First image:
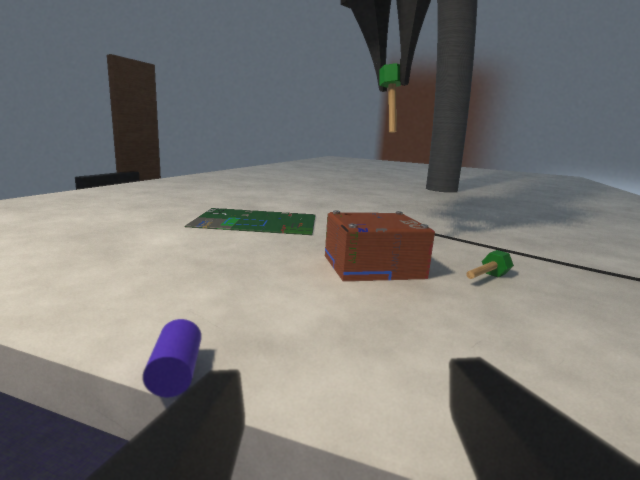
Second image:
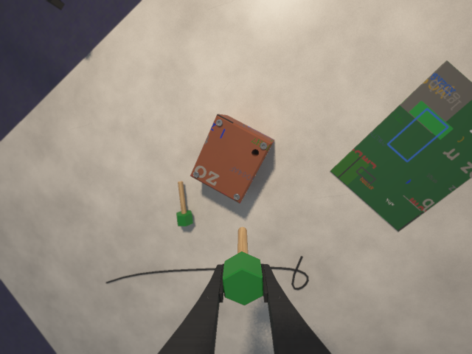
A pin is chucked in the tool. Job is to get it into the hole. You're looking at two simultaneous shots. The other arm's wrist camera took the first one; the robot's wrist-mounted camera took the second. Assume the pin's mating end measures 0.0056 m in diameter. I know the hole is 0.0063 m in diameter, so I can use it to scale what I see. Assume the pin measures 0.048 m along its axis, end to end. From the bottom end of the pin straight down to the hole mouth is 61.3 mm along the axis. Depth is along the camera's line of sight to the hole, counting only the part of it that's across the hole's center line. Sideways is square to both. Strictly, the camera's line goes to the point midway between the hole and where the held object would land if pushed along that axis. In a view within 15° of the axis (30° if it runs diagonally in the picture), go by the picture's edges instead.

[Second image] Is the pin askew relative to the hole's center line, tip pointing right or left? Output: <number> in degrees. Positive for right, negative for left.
-11
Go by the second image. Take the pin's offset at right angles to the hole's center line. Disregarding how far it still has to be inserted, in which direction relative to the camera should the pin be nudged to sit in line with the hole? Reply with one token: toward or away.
toward
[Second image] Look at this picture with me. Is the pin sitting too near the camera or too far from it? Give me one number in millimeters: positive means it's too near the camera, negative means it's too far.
-35.9 mm
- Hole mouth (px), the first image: (348, 214)
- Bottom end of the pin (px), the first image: (392, 131)
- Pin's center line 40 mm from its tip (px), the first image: (392, 77)
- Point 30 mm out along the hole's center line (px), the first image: (351, 174)
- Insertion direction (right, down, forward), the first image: [-0.06, 0.96, 0.27]
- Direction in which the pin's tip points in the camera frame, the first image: [0.03, 0.99, 0.11]
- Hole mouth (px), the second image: (255, 152)
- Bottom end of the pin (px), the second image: (242, 230)
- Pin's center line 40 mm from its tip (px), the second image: (243, 275)
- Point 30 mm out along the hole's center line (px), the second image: (249, 158)
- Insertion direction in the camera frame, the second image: [0.21, -0.23, 0.95]
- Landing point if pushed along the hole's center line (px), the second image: (255, 199)
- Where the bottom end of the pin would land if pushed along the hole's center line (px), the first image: (384, 209)
